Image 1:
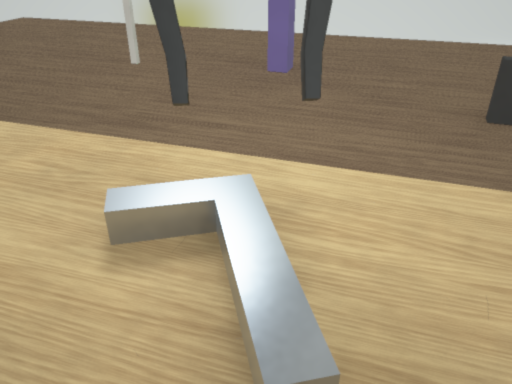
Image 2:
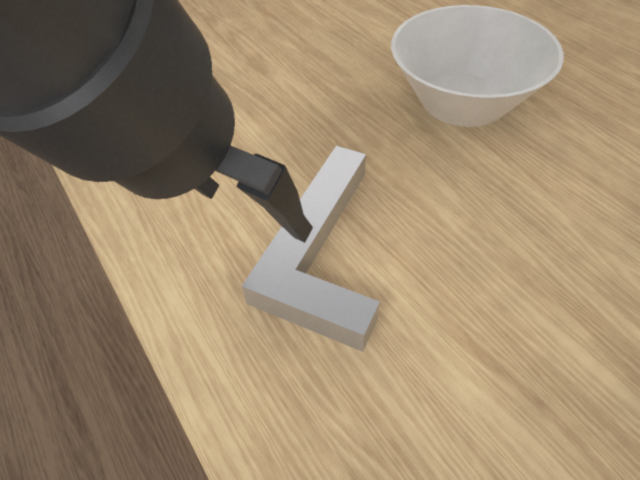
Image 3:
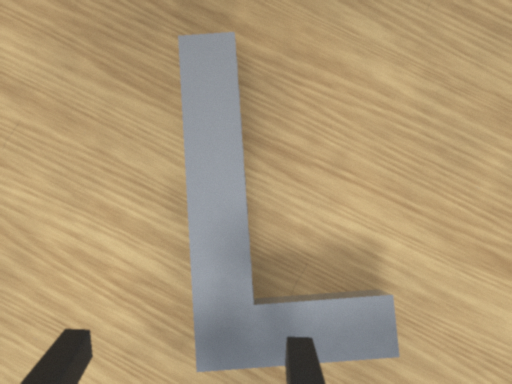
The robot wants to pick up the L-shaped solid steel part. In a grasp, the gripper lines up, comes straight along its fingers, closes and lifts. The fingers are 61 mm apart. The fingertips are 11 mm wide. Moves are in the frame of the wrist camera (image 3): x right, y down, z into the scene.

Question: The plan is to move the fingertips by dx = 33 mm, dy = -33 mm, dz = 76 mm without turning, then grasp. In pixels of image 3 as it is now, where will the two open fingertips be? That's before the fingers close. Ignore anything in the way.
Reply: (217, 222) and (342, 226)

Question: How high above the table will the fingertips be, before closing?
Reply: 6 mm

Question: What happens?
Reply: A finger hits the L-shaped solid steel part on the way in.
